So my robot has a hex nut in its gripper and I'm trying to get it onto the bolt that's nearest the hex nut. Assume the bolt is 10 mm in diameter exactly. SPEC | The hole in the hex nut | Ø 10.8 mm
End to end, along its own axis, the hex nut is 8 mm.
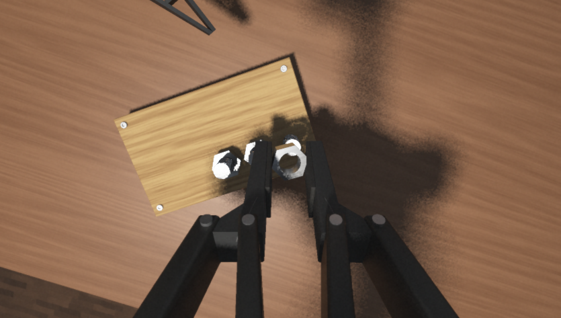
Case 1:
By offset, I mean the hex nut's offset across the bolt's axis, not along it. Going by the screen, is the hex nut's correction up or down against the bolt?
The correction is up on the screen.

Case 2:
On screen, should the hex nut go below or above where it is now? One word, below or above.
above

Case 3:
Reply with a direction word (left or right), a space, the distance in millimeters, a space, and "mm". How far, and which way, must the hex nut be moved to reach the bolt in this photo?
right 3 mm

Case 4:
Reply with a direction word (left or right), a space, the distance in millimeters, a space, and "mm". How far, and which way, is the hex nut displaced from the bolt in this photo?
left 3 mm

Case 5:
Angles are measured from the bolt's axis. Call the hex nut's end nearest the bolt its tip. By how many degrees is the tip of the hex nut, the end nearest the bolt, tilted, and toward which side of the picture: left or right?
6.4° to the left
